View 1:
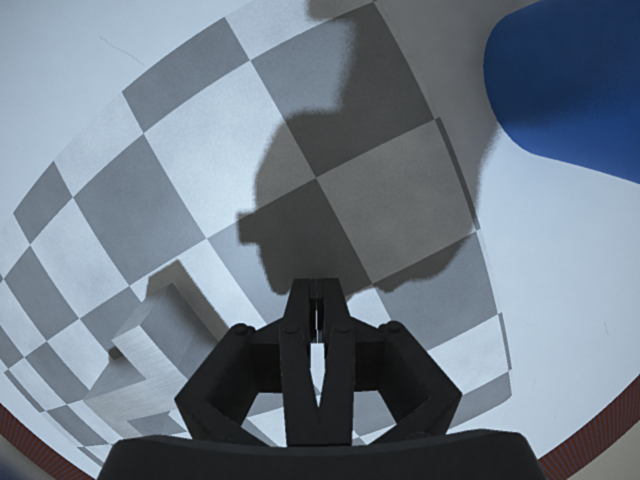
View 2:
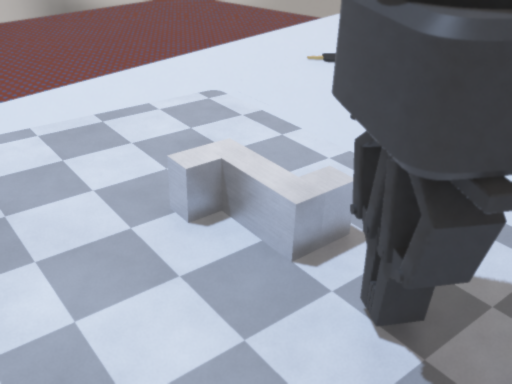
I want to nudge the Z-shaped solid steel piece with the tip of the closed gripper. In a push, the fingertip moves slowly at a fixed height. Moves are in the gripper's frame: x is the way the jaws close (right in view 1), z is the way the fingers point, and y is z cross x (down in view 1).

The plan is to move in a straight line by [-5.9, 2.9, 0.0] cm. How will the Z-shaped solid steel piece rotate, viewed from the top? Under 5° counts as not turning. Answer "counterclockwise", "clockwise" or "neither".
neither
